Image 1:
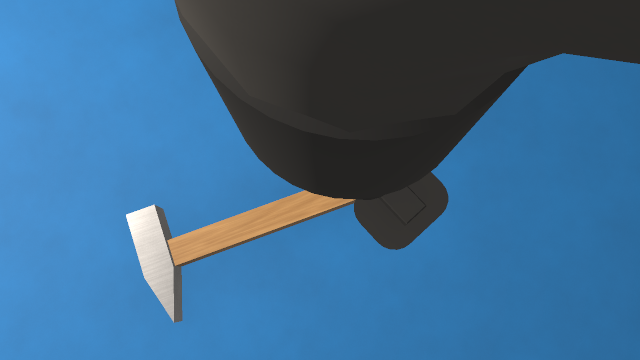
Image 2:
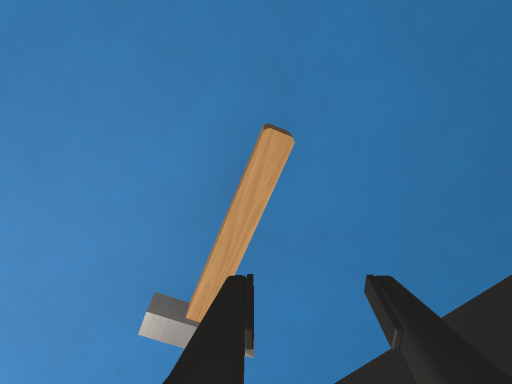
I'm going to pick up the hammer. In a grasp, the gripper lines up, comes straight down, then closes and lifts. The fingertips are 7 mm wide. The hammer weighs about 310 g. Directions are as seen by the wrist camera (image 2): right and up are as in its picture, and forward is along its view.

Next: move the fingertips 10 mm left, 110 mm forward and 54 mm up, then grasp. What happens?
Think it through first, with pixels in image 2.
Open fingertips: (238, 154) and (294, 154)
Their height above the table: 7 mm
Way in: clear.
The fingers overlap it by 10 mm from their tips.
Width at the pads: 23 mm
Once gripped, the pads press on it about 20° from head-on.
Weight: about 310 g
Center of mass: (195, 317), 139 mm horizontally from the middle of where it's gripped
That's more twist than the pads can resist.
Answer: It swings in the fingers, since they grip too far from its center of mass.
